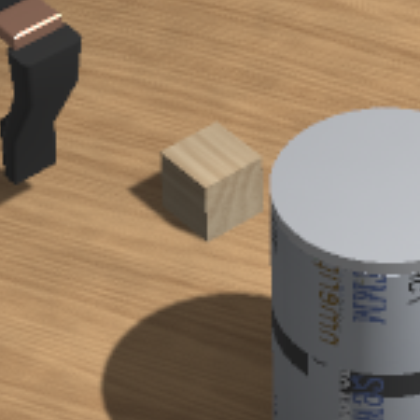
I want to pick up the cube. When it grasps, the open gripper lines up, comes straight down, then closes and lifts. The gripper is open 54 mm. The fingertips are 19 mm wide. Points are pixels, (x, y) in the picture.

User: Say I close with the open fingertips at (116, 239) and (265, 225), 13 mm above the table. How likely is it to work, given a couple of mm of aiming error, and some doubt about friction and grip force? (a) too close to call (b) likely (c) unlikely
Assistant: c
